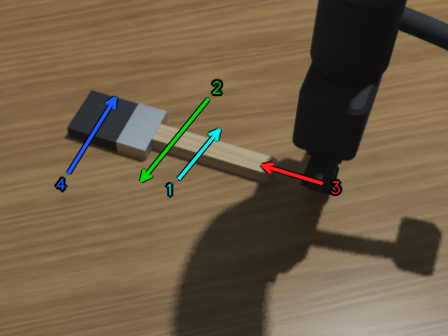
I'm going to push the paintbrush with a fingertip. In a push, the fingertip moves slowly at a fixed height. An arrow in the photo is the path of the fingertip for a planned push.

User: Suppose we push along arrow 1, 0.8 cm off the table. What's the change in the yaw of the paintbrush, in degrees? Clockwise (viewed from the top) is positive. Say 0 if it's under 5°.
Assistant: -27
